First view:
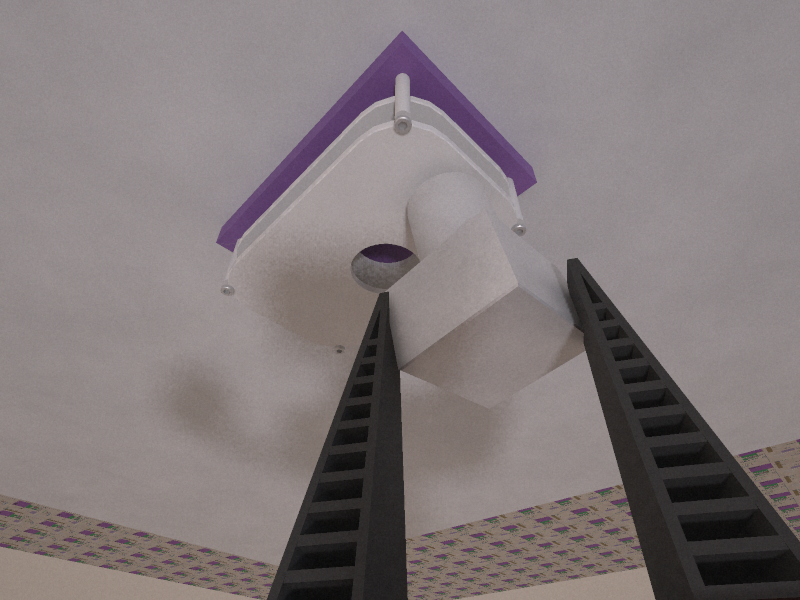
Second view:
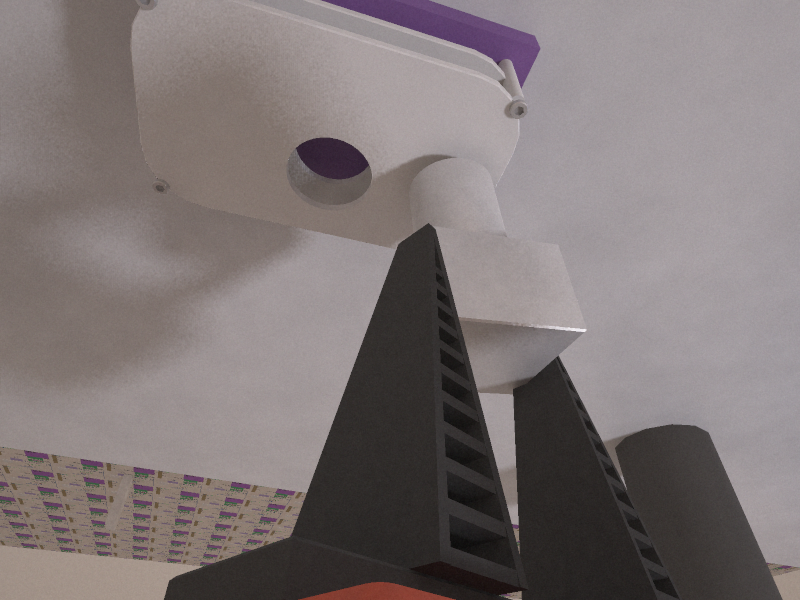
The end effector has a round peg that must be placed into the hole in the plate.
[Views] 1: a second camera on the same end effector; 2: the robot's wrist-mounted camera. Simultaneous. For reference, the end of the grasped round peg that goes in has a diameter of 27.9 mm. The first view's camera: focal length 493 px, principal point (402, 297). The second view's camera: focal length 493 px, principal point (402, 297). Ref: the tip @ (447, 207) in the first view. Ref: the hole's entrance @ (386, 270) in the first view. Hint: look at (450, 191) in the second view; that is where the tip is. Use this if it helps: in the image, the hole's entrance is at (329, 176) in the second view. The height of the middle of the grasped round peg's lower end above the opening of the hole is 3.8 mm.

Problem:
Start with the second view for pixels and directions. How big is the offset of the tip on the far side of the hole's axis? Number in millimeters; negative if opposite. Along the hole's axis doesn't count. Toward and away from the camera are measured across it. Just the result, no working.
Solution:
1.1

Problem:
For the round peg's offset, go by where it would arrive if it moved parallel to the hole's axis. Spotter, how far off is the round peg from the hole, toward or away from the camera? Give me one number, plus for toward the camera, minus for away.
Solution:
-1.1 mm

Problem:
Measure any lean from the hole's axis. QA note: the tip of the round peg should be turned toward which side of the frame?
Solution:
Right

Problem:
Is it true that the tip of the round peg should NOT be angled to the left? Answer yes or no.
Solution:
yes

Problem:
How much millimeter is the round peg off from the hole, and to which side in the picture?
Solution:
40.6 mm to the right

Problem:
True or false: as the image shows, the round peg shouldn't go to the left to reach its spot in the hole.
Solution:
False

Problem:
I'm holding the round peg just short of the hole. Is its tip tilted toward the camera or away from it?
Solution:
Toward the camera.

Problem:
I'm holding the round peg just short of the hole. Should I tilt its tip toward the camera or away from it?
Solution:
Away from the camera.
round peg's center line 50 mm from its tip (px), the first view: (486, 316)
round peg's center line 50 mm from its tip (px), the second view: (475, 317)
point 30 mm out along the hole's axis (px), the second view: (318, 235)
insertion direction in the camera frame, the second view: [0.01, -0.74, 0.67]
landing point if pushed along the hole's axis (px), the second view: (449, 184)
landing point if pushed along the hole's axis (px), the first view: (446, 200)

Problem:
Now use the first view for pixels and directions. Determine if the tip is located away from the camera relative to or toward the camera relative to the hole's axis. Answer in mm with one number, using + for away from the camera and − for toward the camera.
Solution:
-33.4

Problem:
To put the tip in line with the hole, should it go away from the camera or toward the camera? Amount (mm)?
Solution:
away, 33.4 mm
